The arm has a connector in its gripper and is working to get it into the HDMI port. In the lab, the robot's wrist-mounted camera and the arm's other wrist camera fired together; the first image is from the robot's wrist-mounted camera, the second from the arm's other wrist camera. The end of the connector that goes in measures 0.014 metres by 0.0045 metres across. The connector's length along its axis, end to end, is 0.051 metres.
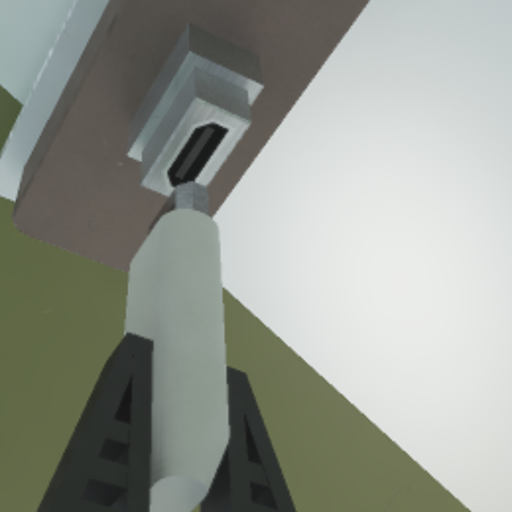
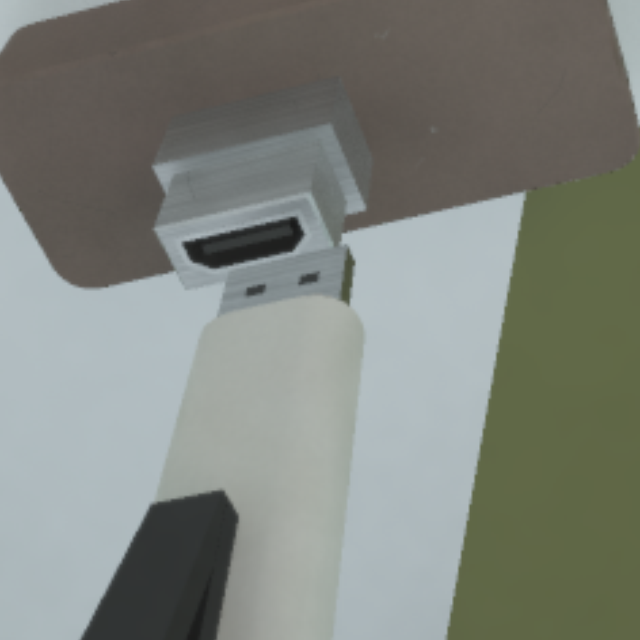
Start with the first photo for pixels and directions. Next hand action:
Move the connector 3.3 mm right and 6.3 mm towards the camera. Then guide it straight in.
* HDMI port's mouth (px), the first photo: [194, 156]
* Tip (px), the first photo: [174, 211]
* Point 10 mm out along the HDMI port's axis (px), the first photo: [195, 194]
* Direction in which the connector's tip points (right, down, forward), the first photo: [0.01, -0.60, 0.80]
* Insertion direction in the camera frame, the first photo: [0.00, -0.61, 0.79]
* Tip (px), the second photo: [294, 270]
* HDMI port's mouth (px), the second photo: [246, 244]
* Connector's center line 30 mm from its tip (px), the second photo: [246, 524]
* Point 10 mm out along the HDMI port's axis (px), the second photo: [229, 309]
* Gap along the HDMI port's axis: 6.3 mm
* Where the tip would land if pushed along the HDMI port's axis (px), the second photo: [302, 230]
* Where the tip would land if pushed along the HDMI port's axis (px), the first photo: [174, 187]
